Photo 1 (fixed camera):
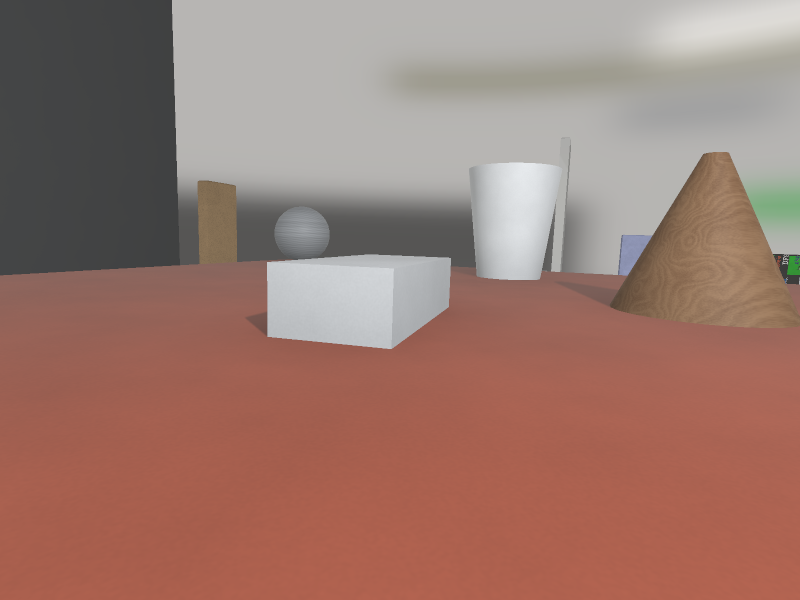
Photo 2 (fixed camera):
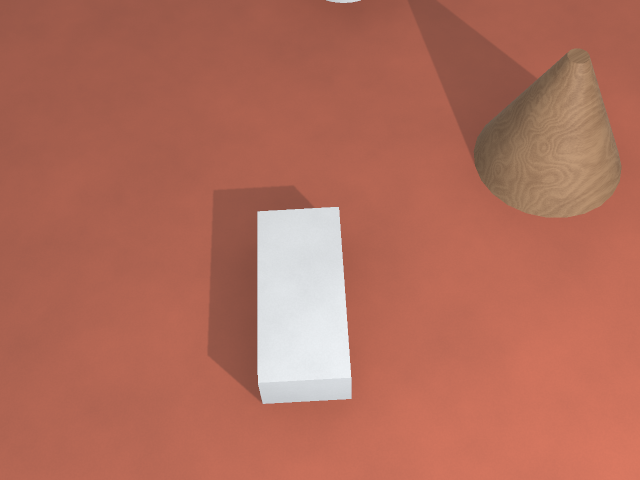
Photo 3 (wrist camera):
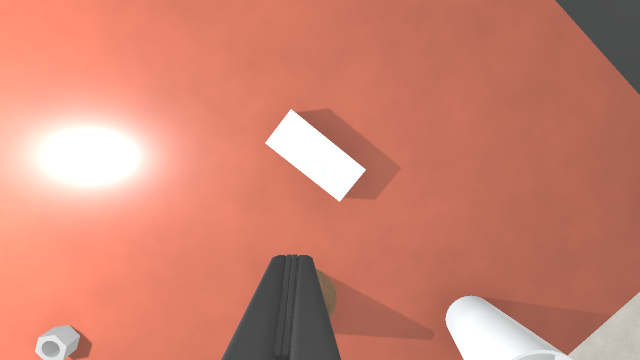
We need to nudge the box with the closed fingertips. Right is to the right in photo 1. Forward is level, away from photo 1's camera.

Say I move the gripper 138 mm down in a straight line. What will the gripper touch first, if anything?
Nothing
